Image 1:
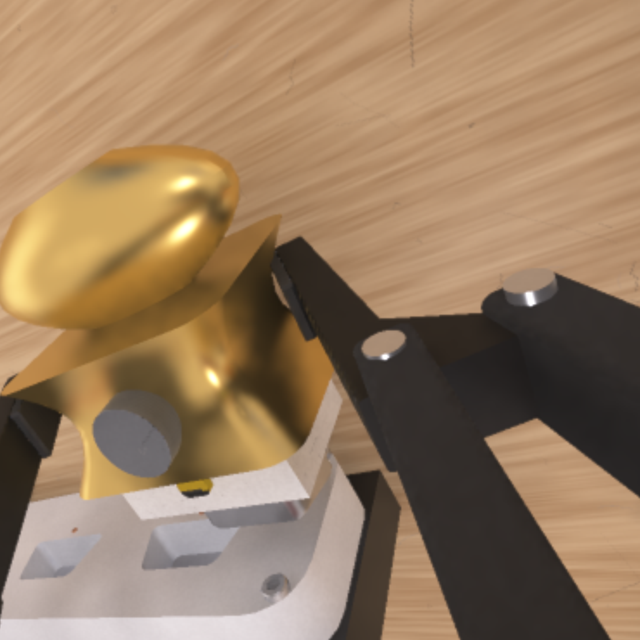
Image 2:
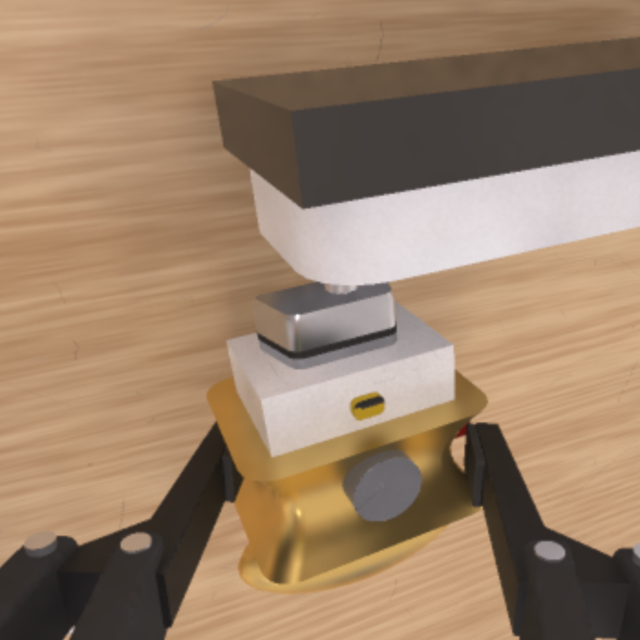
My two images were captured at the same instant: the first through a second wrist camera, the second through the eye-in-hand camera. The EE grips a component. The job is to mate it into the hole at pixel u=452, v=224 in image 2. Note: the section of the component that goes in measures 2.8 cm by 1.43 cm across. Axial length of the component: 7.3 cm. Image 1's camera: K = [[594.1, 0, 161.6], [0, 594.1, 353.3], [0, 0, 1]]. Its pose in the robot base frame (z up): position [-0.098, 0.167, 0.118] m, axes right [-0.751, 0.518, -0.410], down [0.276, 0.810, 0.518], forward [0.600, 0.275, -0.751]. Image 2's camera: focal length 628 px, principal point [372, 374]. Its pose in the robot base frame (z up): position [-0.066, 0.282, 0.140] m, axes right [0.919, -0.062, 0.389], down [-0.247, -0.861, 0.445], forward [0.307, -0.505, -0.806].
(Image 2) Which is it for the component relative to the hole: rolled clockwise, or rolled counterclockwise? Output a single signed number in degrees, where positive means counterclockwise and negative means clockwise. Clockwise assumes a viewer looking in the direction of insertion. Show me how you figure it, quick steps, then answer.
Across its tip, its midline runs from [263, 308] to [391, 277]
Matched to the hole, that would run from [263, 307] to [392, 278]
So it's rolled about 1° clockwise
Final answer: -1
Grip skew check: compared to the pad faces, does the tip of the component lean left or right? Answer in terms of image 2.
Left
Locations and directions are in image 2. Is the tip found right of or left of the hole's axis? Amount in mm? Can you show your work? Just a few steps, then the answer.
Tip at [330, 292], hole at [452, 224]
Gap along the axis ≈ 8.7 mm
Pushed straight in, it lands at [325, 248]
Its miss has a component of 127.7 px left
Scale that way ≈ 5.27 px/mm
Offset = 127.7 / 5.27 = 24.2 mm
Final answer: 24.2 mm left
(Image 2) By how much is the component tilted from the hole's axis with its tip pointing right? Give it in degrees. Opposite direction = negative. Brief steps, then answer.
Tip at [330, 292]
50 mm back along its center line: [353, 494]
If it were straight, that would be at [350, 492]
The difference has a component of 2.4 px right
At about 4.33 px/mm, that's 2.4 / 4.33 = 0.6 mm
Its back end leans asin(0.6 / 50) = 1° that way, so its tip points left
Final answer: -1
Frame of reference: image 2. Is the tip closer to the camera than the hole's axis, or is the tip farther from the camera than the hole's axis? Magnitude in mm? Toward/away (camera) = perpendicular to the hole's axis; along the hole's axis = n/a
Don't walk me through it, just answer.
10.2 mm closer
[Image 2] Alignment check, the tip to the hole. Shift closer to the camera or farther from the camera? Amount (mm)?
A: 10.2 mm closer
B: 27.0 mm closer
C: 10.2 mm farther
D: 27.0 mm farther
C
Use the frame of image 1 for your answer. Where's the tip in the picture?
[266, 500]
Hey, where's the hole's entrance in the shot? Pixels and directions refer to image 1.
[187, 543]
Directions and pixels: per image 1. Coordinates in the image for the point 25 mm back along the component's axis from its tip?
[203, 405]
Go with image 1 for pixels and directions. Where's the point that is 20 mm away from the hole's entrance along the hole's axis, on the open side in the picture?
[142, 479]
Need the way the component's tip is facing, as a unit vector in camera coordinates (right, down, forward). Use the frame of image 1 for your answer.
[0.53, 0.80, 0.28]
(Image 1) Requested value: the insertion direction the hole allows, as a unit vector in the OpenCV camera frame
[0.52, 0.81, 0.28]
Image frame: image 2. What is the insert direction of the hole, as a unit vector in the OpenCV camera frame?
[-0.06, -0.86, -0.51]
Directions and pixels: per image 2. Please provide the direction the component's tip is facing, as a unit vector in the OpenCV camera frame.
[-0.07, -0.87, -0.49]
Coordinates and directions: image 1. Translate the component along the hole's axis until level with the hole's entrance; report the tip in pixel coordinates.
[285, 531]
